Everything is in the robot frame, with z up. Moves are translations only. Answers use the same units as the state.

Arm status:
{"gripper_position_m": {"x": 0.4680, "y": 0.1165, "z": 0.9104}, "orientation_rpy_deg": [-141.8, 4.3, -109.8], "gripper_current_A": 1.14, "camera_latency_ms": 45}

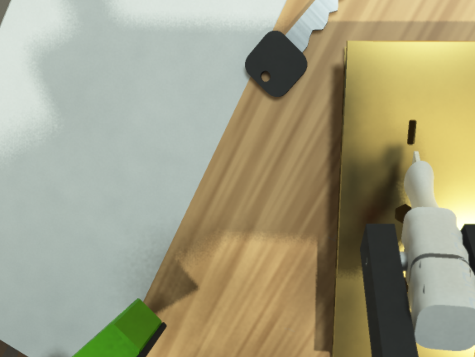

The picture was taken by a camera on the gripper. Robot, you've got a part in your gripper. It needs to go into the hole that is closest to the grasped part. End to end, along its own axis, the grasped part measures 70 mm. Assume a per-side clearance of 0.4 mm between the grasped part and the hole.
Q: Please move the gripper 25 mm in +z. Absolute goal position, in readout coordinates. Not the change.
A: {"x": 0.4680, "y": 0.1165, "z": 0.9354}
